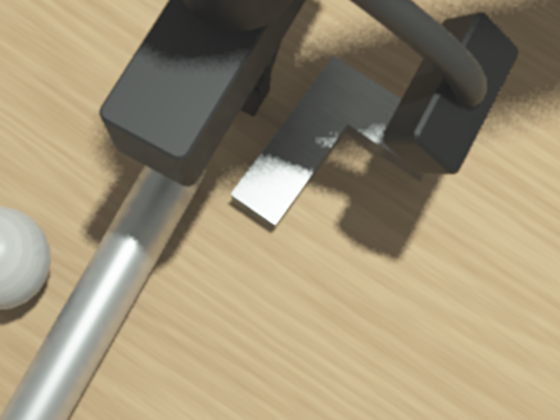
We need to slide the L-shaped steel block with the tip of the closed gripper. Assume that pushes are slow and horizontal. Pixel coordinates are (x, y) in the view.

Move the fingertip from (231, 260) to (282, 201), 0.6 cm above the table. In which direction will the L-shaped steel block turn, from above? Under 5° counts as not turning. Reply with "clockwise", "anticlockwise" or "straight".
straight
